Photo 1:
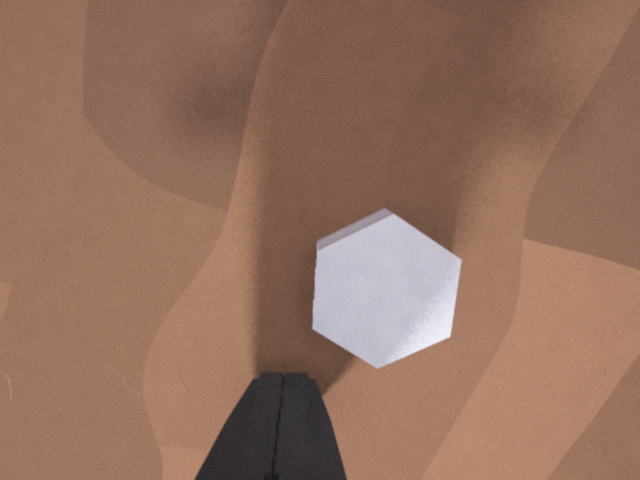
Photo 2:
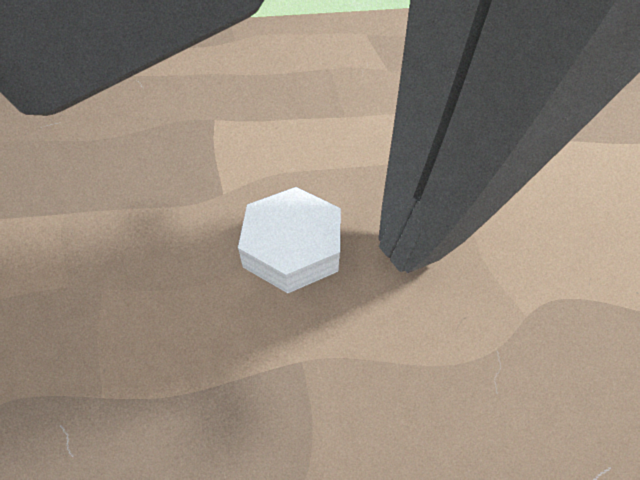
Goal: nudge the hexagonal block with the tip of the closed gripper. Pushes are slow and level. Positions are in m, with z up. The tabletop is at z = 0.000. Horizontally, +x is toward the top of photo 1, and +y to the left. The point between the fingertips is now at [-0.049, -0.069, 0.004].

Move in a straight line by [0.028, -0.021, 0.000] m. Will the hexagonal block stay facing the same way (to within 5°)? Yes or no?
Yes
